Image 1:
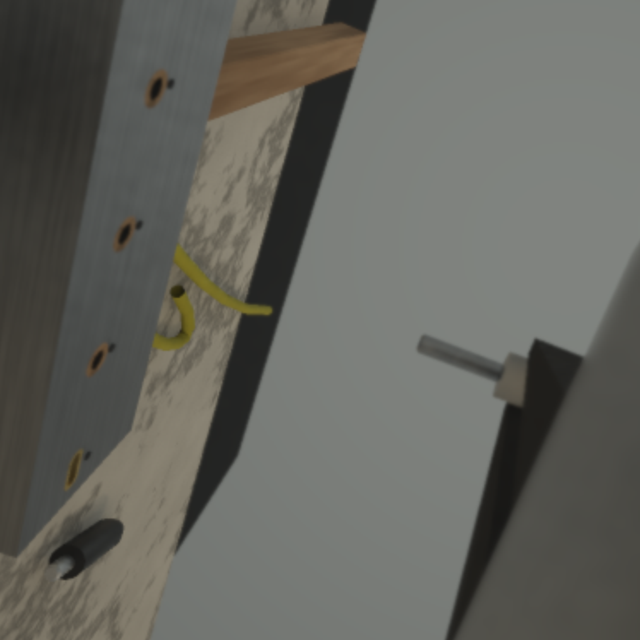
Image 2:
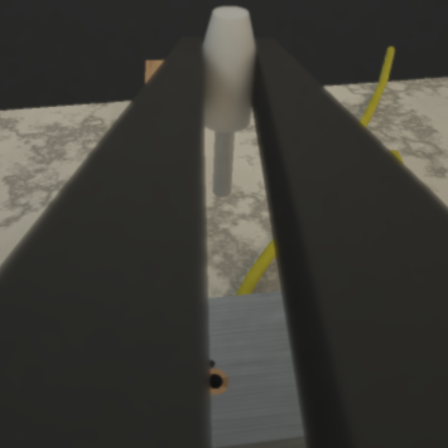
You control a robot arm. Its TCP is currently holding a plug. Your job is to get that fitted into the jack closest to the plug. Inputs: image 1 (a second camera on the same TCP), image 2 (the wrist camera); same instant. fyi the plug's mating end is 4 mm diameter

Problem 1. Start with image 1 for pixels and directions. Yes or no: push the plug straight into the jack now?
Yes. It's lined up and straight, so slide it straight in.
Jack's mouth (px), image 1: (124,234)
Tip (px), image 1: (418,342)
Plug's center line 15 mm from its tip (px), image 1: (488,368)
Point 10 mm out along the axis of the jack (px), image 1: (175,253)
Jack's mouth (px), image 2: (214,381)
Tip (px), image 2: (221,193)
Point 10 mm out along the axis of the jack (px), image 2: (215,354)
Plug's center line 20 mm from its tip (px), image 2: (225,110)
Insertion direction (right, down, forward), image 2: [0.00, 0.89, 0.45]
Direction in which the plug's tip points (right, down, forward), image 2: [-0.01, 0.89, 0.46]
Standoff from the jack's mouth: 59.7 mm
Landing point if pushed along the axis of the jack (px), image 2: (214,380)
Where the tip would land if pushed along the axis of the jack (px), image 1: (124,233)
